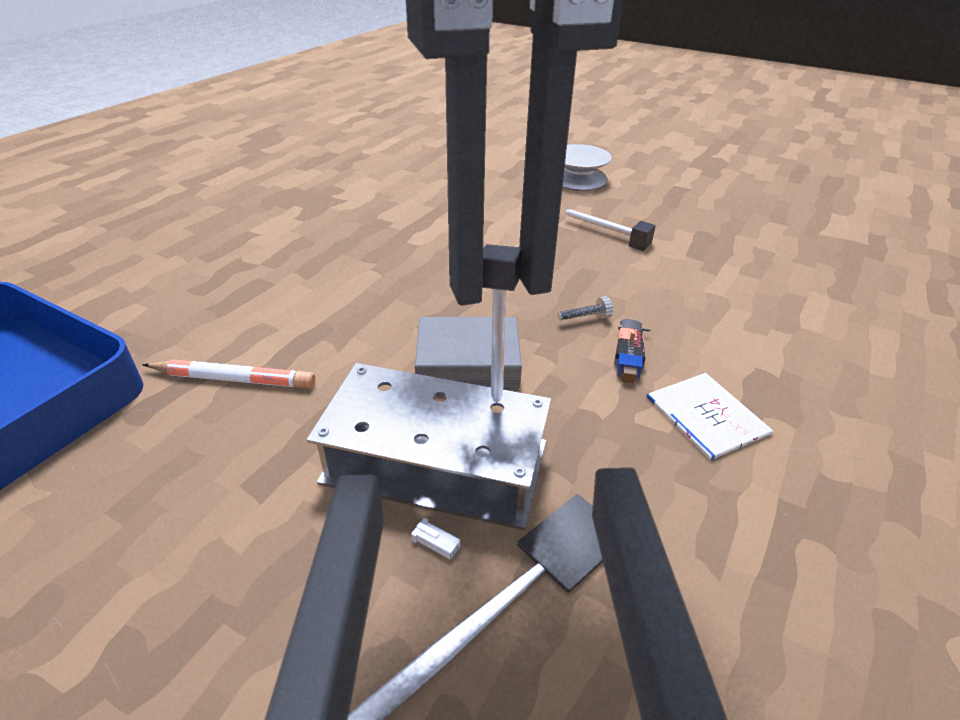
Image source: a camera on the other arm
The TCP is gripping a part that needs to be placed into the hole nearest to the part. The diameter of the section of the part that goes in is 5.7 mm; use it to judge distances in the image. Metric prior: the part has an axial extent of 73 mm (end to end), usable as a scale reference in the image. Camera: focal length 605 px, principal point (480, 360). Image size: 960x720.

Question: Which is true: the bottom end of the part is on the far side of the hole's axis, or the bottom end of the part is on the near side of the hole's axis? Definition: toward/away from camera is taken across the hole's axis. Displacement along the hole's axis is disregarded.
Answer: Far side

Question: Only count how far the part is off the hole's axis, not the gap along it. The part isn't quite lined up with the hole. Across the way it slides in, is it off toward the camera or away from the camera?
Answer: away

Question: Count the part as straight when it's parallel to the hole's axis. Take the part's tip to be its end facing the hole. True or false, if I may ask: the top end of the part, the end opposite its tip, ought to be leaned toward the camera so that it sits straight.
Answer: True

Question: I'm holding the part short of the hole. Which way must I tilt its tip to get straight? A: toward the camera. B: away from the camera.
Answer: B

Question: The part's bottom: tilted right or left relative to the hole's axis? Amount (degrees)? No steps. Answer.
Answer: Right, 1°

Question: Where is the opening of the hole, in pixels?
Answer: (497, 407)

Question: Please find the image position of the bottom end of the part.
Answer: (496, 400)

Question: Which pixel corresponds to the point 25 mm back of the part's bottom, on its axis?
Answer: (497, 354)

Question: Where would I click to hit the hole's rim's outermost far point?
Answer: (497, 402)

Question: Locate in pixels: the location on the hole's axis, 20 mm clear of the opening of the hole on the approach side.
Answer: (498, 375)

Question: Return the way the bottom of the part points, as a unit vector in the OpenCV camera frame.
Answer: [0.00, 0.85, 0.53]

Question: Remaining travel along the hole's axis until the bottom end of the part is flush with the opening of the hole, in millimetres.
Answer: 3.8 mm

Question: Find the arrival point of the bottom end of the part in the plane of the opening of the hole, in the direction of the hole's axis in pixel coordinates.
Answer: (496, 405)

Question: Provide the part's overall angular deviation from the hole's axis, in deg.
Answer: 8°
